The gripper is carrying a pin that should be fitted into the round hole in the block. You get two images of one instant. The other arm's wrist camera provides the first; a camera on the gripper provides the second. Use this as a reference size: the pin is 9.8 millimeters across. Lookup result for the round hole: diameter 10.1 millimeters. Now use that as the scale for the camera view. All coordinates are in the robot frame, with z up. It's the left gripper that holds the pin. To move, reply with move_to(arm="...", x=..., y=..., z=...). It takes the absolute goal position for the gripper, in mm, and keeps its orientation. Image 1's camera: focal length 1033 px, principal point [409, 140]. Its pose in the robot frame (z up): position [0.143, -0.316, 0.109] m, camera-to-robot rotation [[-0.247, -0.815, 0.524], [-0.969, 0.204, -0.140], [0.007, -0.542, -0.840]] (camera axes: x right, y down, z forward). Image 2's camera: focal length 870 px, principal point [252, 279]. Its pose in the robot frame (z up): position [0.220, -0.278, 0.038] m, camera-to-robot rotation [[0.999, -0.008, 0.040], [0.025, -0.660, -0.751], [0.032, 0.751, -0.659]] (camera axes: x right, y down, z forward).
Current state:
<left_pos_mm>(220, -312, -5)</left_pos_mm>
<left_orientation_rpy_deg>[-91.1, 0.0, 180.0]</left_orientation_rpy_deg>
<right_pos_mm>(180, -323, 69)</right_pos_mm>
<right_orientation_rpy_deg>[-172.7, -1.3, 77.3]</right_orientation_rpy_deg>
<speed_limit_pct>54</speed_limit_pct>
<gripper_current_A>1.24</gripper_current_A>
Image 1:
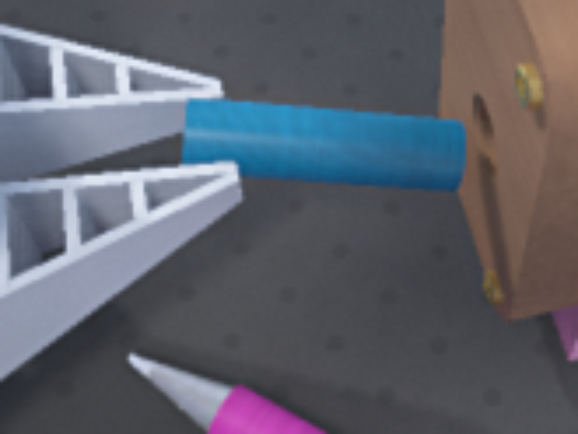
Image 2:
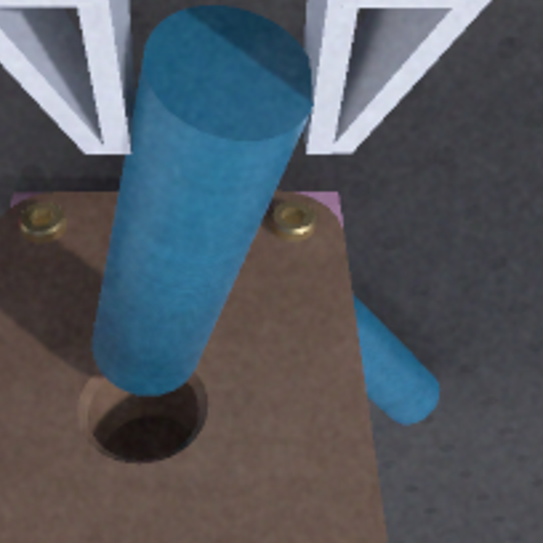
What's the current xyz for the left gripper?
(220, -312, -5)
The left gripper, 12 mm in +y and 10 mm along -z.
move_to(arm="left", x=220, y=-300, z=-15)
